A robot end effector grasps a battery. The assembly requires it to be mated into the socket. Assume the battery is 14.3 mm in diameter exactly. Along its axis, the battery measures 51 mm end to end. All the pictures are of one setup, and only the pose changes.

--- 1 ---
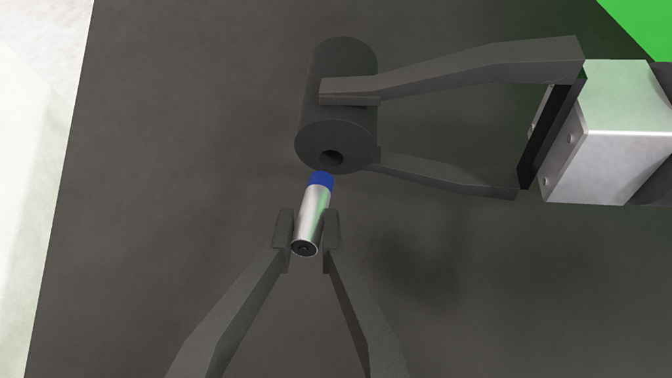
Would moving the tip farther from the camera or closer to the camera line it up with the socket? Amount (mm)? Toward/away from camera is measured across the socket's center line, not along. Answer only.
5.3 mm closer
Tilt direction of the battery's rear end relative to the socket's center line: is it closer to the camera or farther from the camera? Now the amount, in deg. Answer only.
10° closer
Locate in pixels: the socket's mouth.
(331, 158)
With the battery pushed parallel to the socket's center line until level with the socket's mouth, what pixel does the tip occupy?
(323, 163)

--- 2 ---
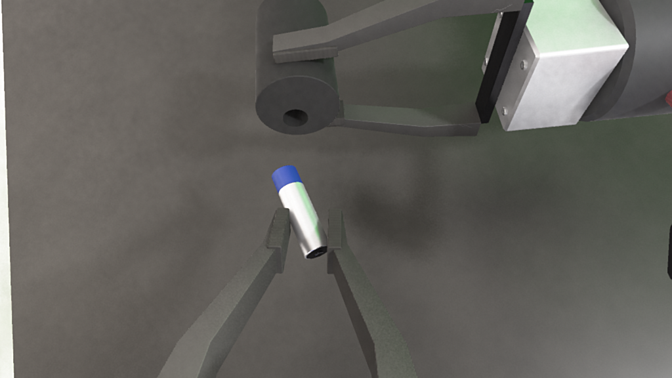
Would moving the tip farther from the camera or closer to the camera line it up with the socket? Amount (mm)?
9.1 mm closer
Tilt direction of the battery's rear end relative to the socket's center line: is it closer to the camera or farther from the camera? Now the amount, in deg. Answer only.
2° farther
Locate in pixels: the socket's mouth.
(295, 118)
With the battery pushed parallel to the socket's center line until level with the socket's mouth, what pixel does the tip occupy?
(282, 129)

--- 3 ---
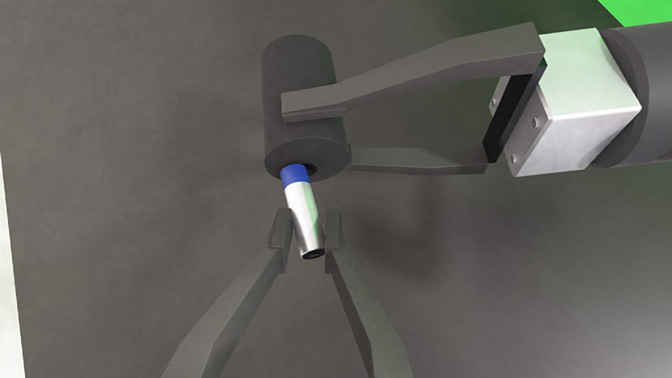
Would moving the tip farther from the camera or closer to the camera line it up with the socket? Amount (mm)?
5.1 mm farther
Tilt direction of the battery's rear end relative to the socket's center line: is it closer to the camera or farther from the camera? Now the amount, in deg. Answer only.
0°
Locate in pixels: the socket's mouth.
(304, 170)
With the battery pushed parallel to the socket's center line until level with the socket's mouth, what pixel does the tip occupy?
(292, 166)

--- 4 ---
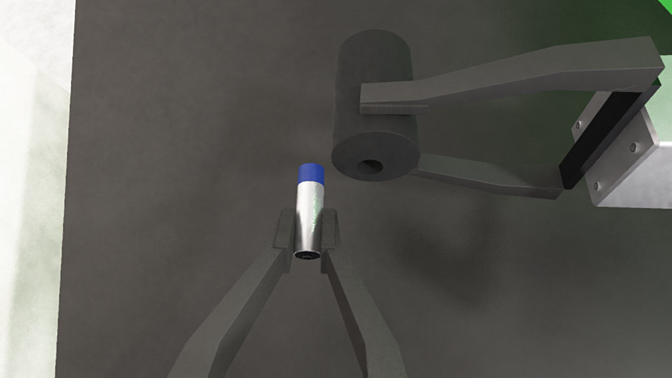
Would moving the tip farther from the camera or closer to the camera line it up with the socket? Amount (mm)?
3.2 mm closer
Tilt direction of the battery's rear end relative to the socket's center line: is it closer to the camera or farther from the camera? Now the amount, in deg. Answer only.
2° farther
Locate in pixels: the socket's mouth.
(369, 167)
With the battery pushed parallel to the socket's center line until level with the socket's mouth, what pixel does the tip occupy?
(311, 168)

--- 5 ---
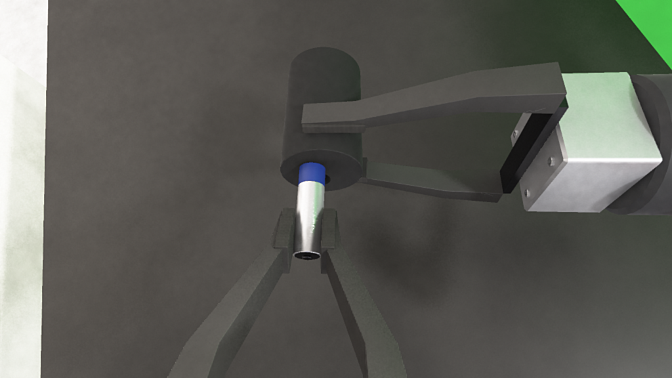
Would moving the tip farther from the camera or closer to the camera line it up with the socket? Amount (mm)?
14.3 mm farther
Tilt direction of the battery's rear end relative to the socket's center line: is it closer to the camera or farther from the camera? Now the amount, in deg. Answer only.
2° farther
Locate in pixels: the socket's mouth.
(318, 179)
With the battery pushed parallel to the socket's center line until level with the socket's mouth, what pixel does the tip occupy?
(312, 166)

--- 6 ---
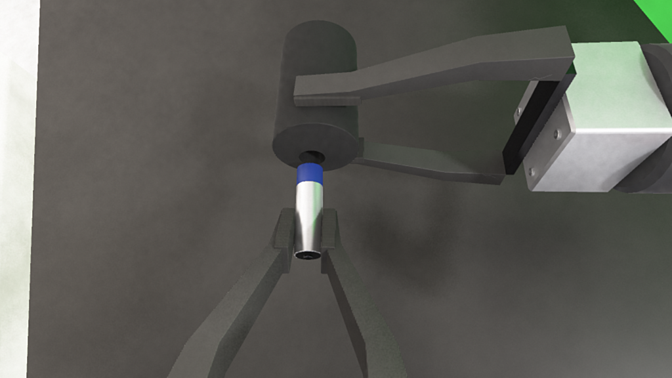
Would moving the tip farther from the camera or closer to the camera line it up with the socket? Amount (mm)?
1.4 mm closer
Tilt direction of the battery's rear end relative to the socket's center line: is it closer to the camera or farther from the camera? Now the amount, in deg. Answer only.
0°
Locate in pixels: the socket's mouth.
(312, 157)
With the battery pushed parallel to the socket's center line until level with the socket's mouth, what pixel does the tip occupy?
(310, 159)

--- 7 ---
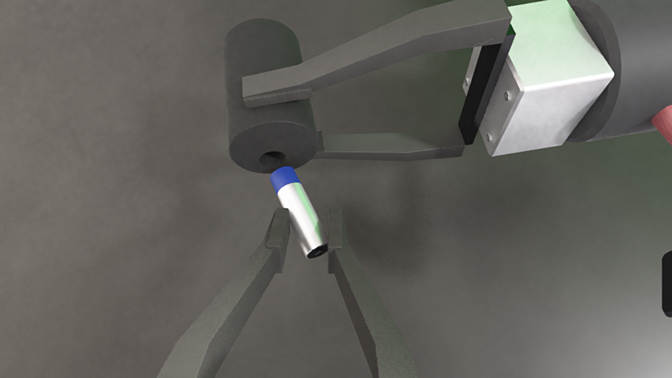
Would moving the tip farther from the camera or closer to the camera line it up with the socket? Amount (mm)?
6.7 mm closer
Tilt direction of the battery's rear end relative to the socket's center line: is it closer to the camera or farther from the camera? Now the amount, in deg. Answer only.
1° closer
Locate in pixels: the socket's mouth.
(272, 159)
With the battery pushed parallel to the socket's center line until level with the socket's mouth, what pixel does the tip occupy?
(280, 164)

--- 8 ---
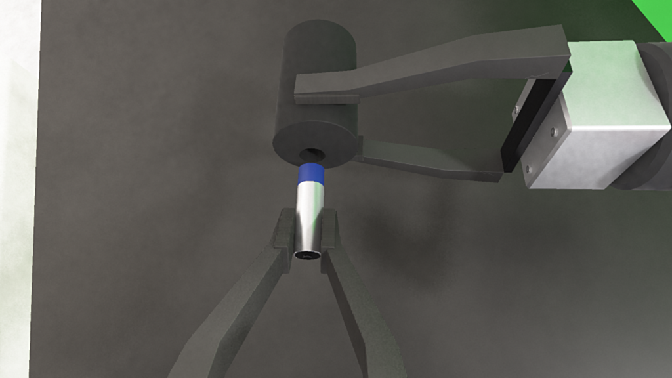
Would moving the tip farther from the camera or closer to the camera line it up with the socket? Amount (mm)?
0.0 mm
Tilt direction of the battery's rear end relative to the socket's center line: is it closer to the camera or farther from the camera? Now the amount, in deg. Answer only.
0°
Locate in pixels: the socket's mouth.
(312, 155)
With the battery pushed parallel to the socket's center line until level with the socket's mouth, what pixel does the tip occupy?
(312, 155)
